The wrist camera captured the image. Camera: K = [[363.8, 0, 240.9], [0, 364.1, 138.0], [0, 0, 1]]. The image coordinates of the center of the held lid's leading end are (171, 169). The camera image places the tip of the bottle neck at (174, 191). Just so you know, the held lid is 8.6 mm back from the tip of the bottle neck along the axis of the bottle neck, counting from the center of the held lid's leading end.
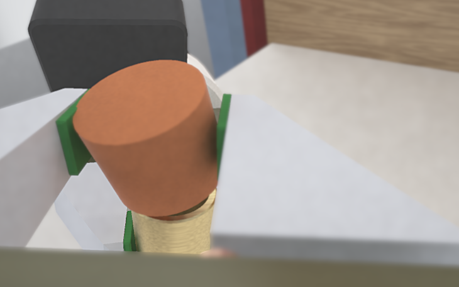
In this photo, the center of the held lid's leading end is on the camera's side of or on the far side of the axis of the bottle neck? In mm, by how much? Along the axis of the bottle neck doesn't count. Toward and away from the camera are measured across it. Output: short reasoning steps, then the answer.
Leading end at (171, 169), bottle neck at (174, 191)
Gap along the axis ≈ 8.6 mm
Pushed straight on, it lands at (173, 198)
Its miss has a component of 6.7 px towards the camera
Scale that way ≈ 2.63 px/mm
Offset = 6.7 / 2.63 = 2.5 mm
Answer: Camera's side, 2.5 mm

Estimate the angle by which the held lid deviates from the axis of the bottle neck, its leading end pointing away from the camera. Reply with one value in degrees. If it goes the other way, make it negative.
10

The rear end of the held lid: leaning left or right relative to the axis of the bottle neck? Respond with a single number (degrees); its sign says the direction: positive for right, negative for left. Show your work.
Leading end at (171, 169)
20 mm back along its center line: (142, 102)
If it were straight, that would be at (167, 90)
The difference has a component of 26.0 px left
At about 5.16 px/mm, that's 26.0 / 5.16 = 5.0 mm
Its rear end leans asin(5.0 / 20) = 14° that way, so its leading end points right
Answer: -14
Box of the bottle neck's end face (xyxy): [131, 166, 215, 220]
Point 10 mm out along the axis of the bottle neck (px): (172, 158)
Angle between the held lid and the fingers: 76 degrees
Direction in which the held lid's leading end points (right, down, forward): [0.16, 0.72, 0.68]
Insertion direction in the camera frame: [-0.06, 0.85, 0.52]
